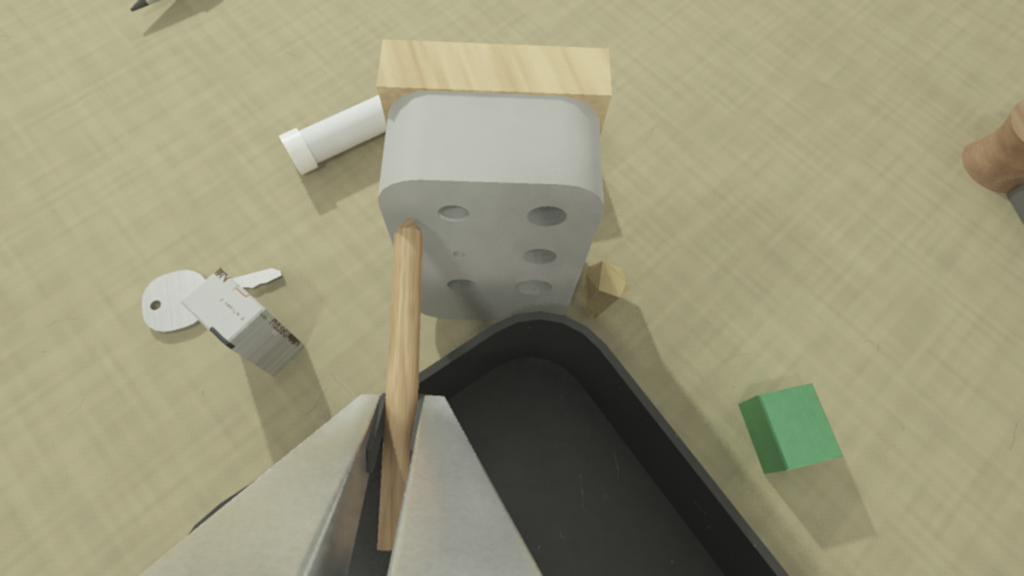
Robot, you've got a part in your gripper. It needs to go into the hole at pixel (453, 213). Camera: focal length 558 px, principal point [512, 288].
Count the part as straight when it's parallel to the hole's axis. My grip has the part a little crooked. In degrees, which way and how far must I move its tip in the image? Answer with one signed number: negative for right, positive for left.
-3°

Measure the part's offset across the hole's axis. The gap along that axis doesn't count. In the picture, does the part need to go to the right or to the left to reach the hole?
It needs to go to the right.
